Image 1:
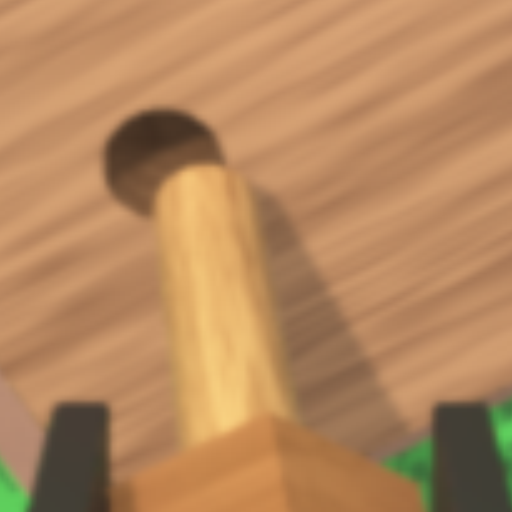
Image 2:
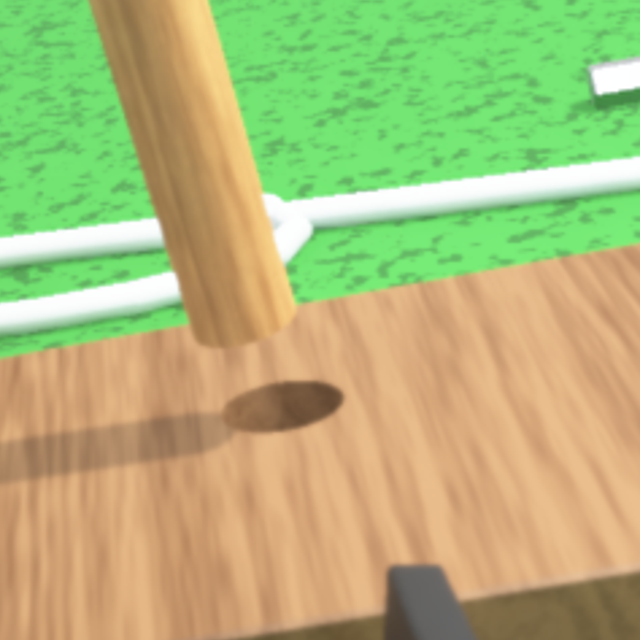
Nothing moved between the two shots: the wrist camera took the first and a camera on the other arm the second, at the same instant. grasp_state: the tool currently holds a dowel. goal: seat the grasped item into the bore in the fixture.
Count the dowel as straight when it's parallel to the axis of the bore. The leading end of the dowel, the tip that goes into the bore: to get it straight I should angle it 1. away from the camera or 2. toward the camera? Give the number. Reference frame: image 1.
1
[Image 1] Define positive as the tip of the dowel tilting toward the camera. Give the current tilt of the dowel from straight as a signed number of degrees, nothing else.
3
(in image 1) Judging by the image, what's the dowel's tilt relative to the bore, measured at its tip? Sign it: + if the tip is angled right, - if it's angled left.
-6°
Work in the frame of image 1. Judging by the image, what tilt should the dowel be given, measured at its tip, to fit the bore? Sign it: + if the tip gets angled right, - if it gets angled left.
6°
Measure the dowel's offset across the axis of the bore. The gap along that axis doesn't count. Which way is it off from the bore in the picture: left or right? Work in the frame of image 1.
Right
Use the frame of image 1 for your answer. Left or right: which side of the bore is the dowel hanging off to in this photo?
right
